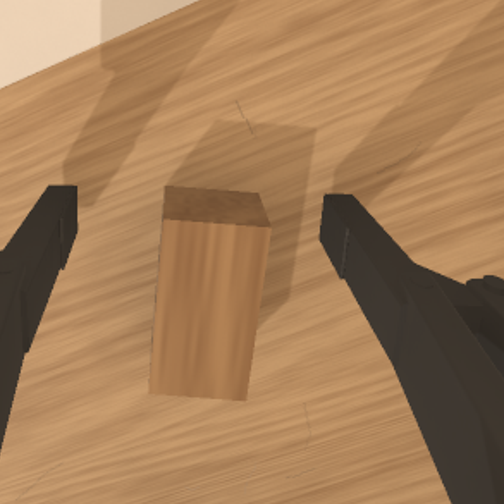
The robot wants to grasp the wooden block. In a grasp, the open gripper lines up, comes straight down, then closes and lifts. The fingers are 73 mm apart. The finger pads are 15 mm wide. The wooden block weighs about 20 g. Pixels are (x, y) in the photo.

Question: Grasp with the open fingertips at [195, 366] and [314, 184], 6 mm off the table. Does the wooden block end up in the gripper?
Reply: No.
